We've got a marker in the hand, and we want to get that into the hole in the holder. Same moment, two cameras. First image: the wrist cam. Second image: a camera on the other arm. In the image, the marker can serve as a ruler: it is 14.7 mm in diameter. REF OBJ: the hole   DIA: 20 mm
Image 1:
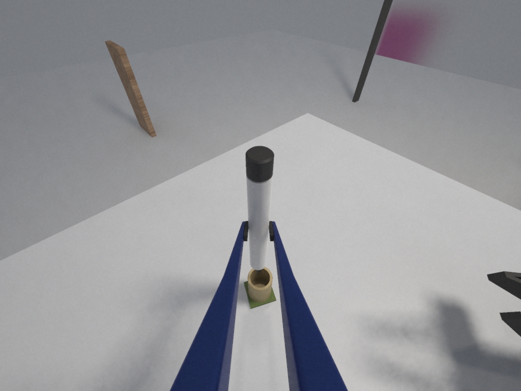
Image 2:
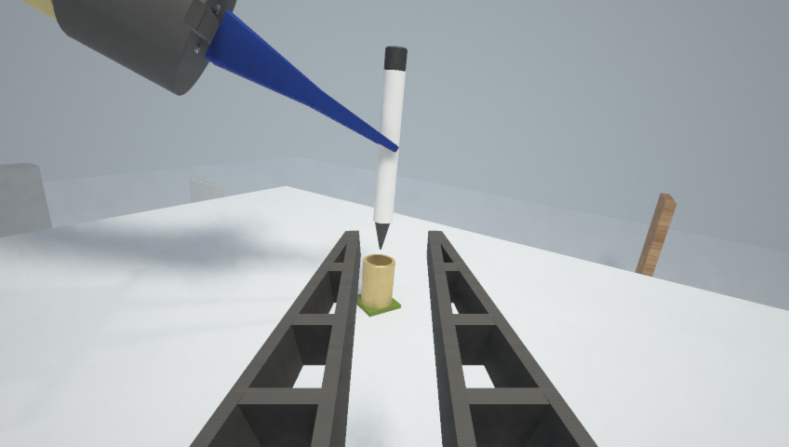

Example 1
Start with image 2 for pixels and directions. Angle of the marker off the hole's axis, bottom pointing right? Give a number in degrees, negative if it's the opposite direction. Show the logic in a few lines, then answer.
Bottom at (380, 249)
50 mm back along its center line: (385, 186)
If it were straight, that would be at (385, 186)
The difference has a component of 0.0 px left
At about 1.36 px/mm, that's 0.0 / 1.36 = 0.0 mm
Its top leans asin(0.0 / 50) = 0° that way
=> 0
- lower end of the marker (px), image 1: (257, 273)
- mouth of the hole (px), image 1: (260, 277)
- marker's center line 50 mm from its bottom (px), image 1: (258, 247)
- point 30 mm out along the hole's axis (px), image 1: (260, 263)
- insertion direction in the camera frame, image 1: [-0.02, 0.69, 0.73]
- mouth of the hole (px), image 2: (379, 260)
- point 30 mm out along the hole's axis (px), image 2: (382, 223)
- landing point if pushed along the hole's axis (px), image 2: (379, 258)
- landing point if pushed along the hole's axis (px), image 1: (257, 276)
